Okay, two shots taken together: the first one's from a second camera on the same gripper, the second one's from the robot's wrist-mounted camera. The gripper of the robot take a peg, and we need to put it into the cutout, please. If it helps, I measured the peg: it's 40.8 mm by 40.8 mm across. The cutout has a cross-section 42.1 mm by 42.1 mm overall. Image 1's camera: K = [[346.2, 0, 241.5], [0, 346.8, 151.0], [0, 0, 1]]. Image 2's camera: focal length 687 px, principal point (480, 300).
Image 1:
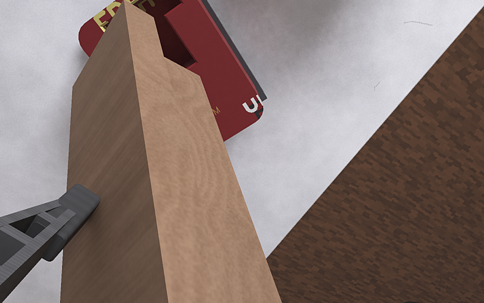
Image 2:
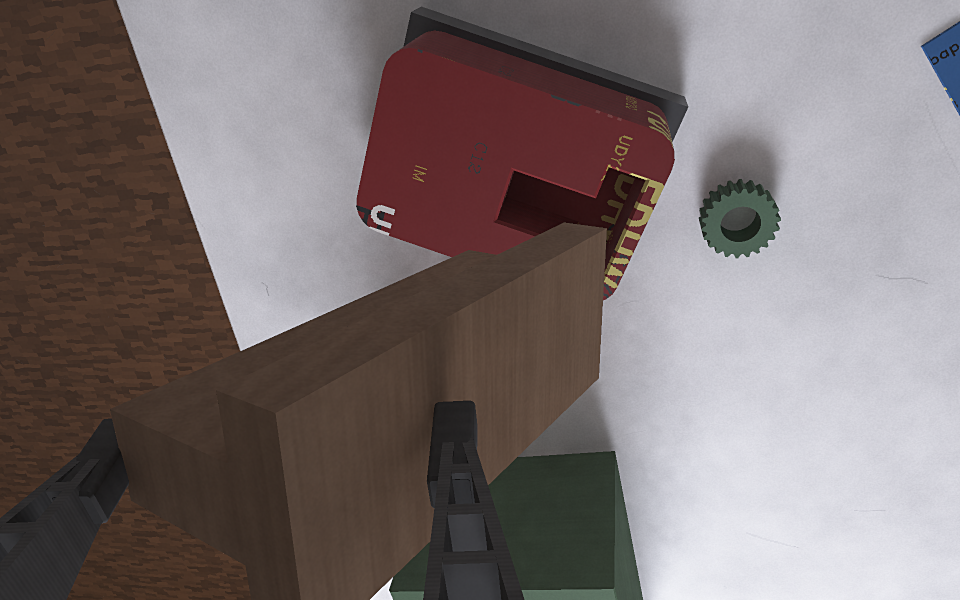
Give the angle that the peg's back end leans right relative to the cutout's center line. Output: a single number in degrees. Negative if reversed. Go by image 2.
-24
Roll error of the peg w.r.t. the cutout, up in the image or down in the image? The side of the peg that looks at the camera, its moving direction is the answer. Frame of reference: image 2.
up
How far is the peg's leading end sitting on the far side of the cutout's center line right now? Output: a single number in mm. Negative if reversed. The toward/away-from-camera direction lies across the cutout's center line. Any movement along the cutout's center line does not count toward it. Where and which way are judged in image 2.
-1.2
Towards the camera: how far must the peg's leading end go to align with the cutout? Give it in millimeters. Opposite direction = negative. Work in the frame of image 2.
-1.2
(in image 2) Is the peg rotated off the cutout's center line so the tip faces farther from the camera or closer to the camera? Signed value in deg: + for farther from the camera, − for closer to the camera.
5
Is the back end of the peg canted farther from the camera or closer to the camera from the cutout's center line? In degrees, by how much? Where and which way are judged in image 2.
closer, 5°
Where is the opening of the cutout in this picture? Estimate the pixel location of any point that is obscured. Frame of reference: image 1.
(158, 39)
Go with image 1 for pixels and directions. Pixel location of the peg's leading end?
(146, 70)
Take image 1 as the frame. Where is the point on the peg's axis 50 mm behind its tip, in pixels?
(163, 160)
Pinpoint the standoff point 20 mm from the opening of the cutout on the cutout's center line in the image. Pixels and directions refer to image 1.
(153, 44)
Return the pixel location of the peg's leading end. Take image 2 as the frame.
(532, 292)
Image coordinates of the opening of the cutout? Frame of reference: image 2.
(562, 216)
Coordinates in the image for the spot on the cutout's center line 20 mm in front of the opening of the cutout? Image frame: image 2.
(558, 240)
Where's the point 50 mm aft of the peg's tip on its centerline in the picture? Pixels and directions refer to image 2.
(418, 361)
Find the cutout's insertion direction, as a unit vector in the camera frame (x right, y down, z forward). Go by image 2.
[0.17, -0.49, 0.85]
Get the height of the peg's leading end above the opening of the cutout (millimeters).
57.7 mm
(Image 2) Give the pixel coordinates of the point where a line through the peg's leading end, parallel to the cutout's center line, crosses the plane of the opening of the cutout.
(550, 210)
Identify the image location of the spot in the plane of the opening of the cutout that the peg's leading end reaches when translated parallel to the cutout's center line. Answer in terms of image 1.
(163, 47)
